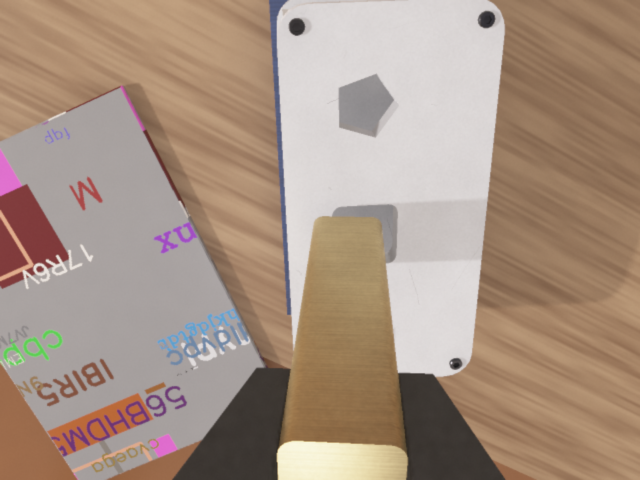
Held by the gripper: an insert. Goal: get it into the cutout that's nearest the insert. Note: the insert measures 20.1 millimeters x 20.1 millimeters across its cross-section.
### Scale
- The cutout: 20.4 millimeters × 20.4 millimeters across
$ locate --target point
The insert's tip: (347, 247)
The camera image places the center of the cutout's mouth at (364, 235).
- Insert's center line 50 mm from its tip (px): (344, 344)
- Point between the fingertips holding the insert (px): (343, 397)
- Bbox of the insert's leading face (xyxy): [313, 215, 382, 278]
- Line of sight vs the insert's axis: 25°
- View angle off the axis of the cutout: 25°
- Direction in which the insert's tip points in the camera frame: [0.06, -0.43, 0.90]
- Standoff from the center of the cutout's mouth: 9 mm
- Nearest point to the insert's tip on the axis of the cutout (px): (368, 247)
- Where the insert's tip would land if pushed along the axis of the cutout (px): (343, 235)

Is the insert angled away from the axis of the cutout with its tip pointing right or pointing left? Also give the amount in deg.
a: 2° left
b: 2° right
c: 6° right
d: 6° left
c

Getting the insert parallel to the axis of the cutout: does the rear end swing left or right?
Right

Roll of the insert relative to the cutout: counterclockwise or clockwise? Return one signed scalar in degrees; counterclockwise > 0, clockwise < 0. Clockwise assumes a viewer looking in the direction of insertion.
-2

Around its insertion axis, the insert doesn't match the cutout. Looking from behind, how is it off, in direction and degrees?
Clockwise by 2°

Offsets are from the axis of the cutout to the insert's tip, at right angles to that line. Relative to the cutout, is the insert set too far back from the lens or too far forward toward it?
Too far forward toward the lens, 2 mm.

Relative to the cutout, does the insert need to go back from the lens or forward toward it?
Back from the lens, 2 mm.

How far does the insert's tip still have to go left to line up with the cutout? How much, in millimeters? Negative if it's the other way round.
-6

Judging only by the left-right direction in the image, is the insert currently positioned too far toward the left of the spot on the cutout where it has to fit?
Yes
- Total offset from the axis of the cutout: 7 mm
